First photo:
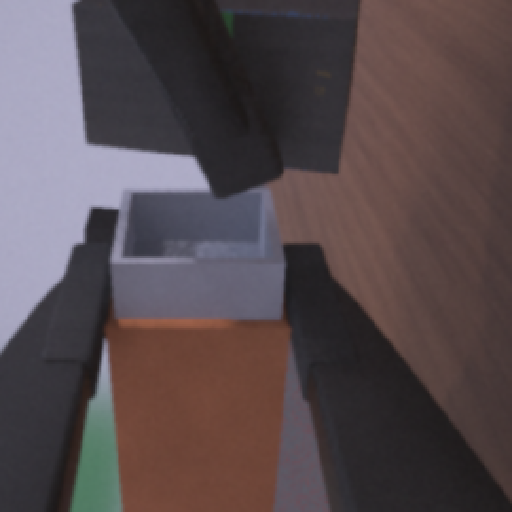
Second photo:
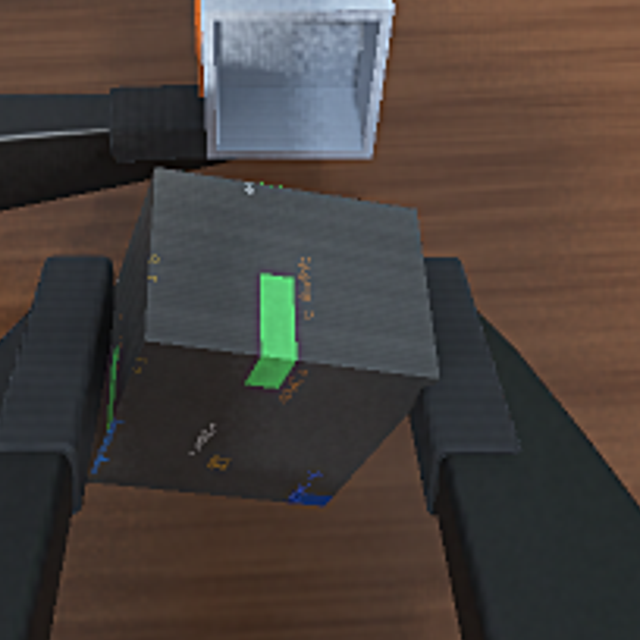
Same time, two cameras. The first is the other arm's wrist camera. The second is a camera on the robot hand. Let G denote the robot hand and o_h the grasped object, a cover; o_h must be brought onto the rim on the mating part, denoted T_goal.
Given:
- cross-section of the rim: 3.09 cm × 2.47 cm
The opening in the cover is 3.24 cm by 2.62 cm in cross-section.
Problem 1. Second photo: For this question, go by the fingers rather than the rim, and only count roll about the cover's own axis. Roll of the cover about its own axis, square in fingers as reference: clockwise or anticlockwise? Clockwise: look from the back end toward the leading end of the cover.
clockwise

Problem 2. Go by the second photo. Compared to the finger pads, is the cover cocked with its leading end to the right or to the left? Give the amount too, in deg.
0 degrees

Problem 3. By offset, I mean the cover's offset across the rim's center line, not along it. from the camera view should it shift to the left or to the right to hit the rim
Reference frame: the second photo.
to the right

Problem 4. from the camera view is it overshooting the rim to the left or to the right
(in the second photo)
to the left

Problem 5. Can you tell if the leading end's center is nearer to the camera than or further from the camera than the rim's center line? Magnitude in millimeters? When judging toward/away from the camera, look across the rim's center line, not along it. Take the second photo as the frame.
5 mm further

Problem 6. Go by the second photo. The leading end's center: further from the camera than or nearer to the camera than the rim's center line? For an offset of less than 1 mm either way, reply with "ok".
further

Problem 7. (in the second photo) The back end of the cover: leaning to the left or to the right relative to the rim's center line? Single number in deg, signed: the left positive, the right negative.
0

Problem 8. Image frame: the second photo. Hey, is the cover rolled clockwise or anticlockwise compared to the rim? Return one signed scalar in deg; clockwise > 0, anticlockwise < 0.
15

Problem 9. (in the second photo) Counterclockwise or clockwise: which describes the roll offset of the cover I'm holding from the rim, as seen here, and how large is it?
Clockwise, 15°.
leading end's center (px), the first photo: [228, 115]
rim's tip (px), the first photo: [196, 222]
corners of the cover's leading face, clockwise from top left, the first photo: [151, 72], [351, 89], [338, 175], [86, 145]
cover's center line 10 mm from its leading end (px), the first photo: [229, 57]
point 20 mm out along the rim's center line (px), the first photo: [196, 130]
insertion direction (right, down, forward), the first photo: [0.02, 0.88, 0.48]
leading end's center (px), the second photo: [245, 271]
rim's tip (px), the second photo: [293, 90]
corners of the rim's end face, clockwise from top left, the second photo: [200, 10], [393, 9], [371, 158], [207, 158]
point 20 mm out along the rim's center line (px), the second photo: [297, 208]
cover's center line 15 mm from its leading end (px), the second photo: [246, 380]
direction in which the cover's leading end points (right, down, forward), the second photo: [0.00, -0.76, 0.65]
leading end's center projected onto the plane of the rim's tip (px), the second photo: [245, 114]
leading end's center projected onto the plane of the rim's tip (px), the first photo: [225, 243]
